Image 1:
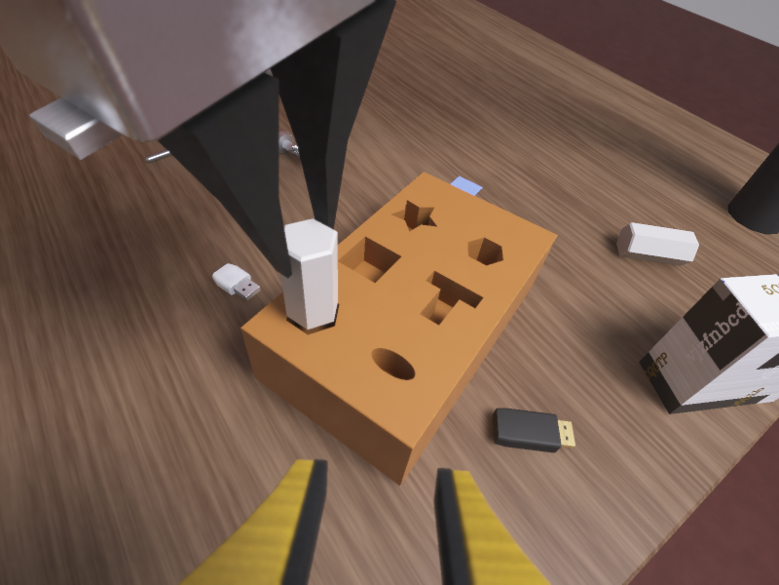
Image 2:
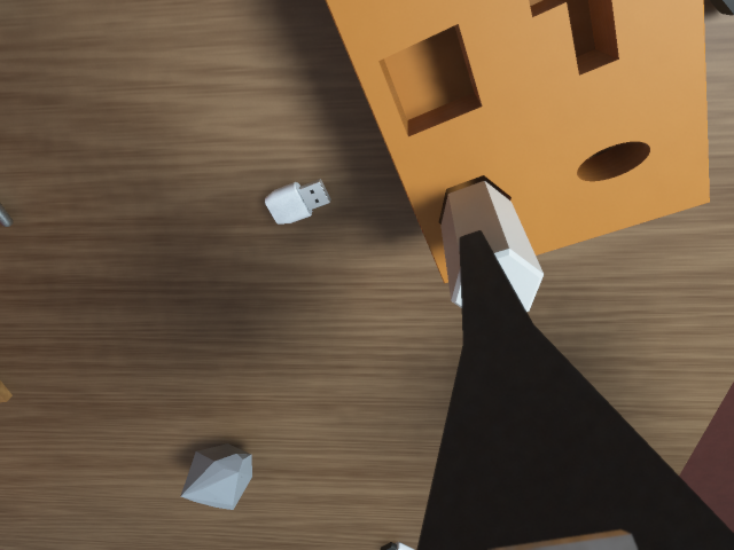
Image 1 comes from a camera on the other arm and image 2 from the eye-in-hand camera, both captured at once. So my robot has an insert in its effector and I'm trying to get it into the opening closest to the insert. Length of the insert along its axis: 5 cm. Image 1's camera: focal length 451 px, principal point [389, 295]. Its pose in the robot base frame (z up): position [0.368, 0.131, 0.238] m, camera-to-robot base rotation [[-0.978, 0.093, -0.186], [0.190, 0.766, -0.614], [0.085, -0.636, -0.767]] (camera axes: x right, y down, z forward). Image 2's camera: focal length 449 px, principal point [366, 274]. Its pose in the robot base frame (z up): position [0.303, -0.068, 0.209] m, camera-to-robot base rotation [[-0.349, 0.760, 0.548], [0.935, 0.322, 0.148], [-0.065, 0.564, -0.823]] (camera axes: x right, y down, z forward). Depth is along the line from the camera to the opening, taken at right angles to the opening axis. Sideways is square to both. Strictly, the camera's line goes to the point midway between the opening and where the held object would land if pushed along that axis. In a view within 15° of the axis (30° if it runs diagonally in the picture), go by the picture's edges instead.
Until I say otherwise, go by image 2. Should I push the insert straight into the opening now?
Yes. It's lined up and straight, so push it straight in.
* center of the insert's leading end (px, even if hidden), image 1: [313, 309]
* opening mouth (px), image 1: [313, 312]
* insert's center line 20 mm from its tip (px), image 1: [310, 283]
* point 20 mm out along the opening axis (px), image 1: [311, 286]
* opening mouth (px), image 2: [474, 210]
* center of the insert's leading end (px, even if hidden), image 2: [474, 212]
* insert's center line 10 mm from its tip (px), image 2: [478, 225]
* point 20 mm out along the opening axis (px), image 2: [481, 235]
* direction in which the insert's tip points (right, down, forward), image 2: [0.07, -0.56, 0.82]
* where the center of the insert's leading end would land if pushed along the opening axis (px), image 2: [474, 210]
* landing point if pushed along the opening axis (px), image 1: [313, 312]
